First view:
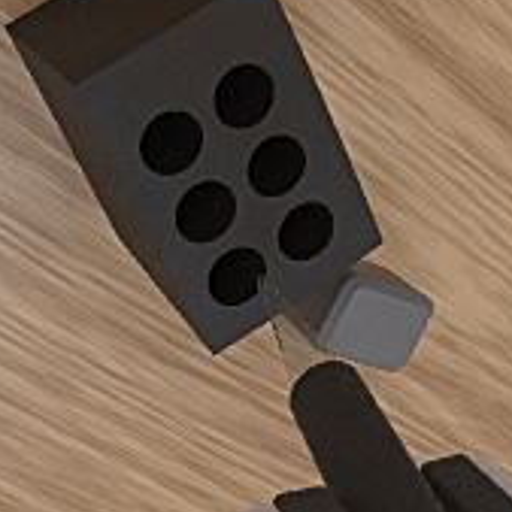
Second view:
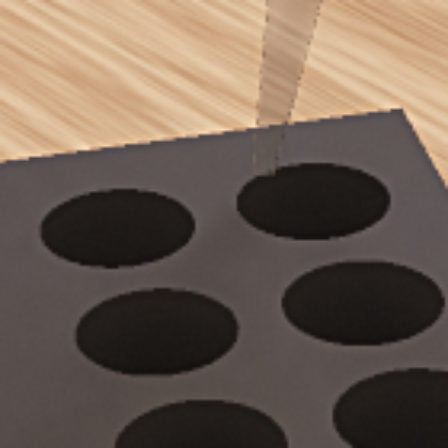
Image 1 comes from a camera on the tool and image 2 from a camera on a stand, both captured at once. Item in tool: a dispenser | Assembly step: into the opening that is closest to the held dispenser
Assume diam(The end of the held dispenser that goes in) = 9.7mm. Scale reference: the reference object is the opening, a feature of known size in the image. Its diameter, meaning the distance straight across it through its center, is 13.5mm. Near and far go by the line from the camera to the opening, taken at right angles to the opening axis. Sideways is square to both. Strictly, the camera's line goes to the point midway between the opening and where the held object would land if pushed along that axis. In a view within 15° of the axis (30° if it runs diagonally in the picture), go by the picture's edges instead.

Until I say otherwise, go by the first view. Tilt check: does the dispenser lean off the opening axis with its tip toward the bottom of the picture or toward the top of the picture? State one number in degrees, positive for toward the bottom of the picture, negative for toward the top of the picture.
-7
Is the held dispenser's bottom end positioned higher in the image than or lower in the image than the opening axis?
Higher
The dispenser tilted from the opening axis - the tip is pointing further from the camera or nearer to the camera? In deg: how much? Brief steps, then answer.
If it were straight, the dispenser would be seen about 34° from end-on
It's seen about 27° from end-on
Its rear end leans 34 - 27 = 7° nearer to the camera, so its tip points further from the camera
Answer: 7° further
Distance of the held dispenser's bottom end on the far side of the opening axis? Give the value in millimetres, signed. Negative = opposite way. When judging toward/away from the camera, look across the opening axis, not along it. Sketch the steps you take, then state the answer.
The first view: tip at (261, 279), opening at (237, 276)
The second view: tip at (263, 169), opening at (313, 200)
Let g be the gap along the axis, d the offset away from the first view's camera, and s the offset downward in the first view
s ≈ -3.1 mm
In the first view it looks 4.0 mm out along the axis: 0.54 g + 0.84 d + 0.01 s = 4.0
In the second view it looks 2.7 mm out along the axis: 0.87 g + 0.42 d + 0.25 s = 2.7
Solving: g = 2.4 mm, d = 3.2 mm
Answer: 3.2
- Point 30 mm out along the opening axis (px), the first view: (297, 335)
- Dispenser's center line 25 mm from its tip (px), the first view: (289, 329)
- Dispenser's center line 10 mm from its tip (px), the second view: (281, 68)
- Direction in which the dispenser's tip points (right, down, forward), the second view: [-0.15, 0.72, 0.68]
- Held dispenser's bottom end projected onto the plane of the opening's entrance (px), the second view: (264, 194)
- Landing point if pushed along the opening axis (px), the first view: (256, 274)
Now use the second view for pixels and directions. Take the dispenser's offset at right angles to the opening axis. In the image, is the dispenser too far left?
Yes
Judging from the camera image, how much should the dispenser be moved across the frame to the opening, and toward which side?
4.3 mm toward the right
